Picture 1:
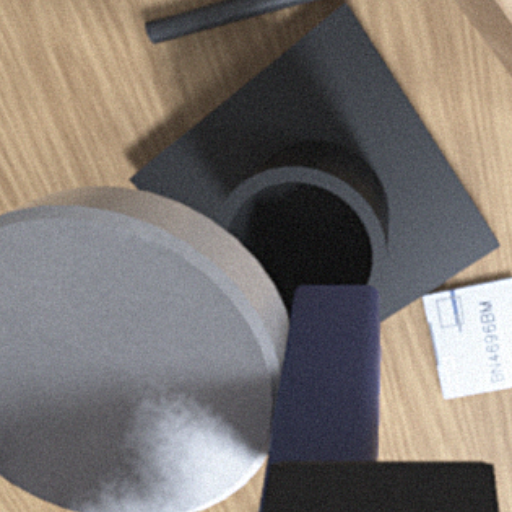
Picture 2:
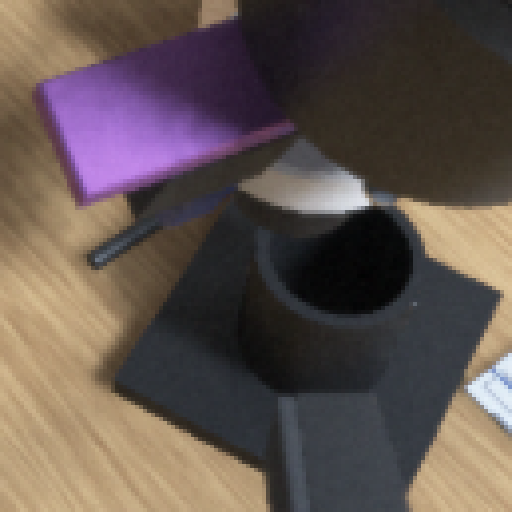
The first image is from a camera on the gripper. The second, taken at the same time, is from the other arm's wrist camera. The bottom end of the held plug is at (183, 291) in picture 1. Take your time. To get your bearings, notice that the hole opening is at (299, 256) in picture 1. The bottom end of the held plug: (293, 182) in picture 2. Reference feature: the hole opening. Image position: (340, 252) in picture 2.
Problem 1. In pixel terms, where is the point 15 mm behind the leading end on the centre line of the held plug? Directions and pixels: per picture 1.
(145, 334)
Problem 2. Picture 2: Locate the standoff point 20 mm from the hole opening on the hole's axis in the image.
(360, 193)
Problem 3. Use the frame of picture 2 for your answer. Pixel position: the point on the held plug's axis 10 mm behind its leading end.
(302, 147)
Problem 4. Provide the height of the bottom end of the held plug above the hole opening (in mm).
26.4 mm
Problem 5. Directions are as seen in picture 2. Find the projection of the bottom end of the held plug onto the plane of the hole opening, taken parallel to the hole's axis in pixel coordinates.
(273, 262)
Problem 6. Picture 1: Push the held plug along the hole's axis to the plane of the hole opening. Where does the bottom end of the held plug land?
(228, 239)
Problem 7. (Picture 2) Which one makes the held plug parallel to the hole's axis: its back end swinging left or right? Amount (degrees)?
0°
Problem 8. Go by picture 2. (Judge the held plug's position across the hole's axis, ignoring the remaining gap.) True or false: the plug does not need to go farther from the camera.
False
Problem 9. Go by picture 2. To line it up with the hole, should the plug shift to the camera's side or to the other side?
the other side
